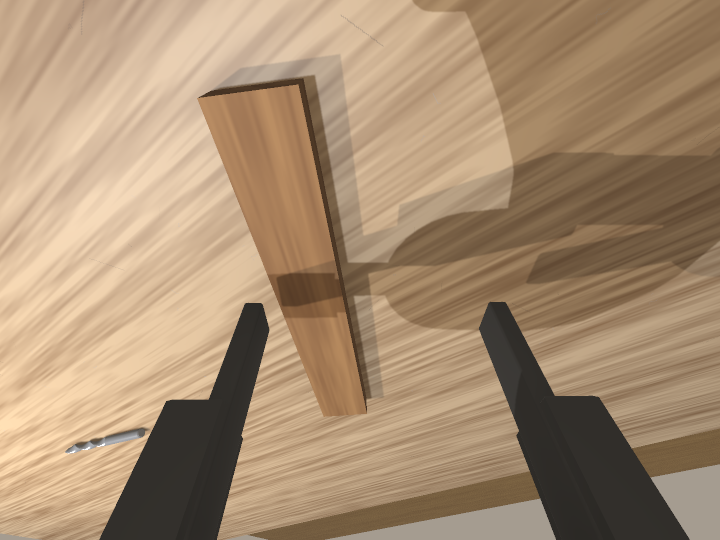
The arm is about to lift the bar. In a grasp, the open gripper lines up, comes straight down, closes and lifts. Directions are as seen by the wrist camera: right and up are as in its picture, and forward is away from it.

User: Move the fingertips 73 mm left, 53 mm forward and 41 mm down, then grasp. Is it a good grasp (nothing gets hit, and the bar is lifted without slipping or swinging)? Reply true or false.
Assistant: false

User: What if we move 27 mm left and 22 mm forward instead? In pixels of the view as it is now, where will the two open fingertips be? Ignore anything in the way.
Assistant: [230, 308] and [418, 307]

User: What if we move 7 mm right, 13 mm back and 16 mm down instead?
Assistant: [273, 355] and [508, 353]

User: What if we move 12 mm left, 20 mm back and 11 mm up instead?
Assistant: [224, 297] and [473, 296]

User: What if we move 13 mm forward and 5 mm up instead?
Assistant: [274, 303] and [473, 302]

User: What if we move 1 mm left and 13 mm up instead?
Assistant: [264, 289] and [479, 288]
